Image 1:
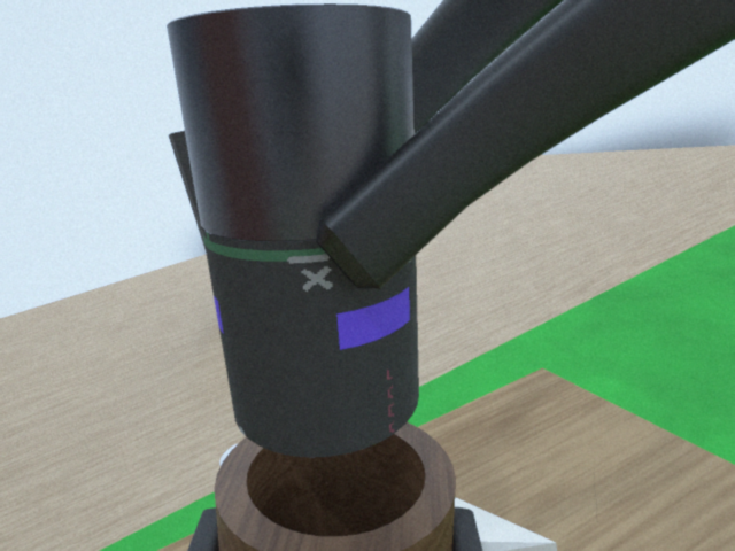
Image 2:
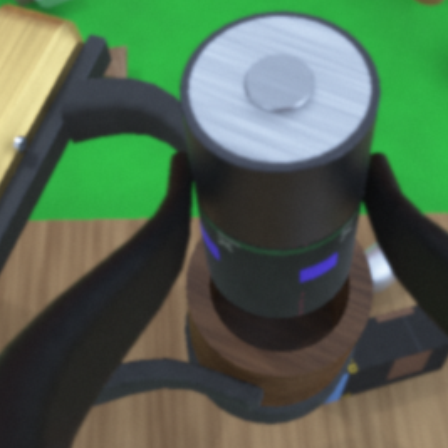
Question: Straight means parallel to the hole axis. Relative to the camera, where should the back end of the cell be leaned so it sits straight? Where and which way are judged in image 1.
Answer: Away from the camera
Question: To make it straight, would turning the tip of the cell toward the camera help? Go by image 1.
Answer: Yes
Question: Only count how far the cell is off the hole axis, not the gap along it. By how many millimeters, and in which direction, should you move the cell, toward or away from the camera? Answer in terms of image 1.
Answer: 1.9 mm away from the camera
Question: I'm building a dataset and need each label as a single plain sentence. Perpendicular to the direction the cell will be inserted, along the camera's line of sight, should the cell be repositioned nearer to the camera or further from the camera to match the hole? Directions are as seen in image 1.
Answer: It should be repositioned further from the camera.
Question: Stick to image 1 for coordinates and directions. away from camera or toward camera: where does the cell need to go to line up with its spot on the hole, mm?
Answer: away from camera, 1.9 mm
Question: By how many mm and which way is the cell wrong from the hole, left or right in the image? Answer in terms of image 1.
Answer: 1.6 mm left
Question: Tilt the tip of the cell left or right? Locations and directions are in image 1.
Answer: Left
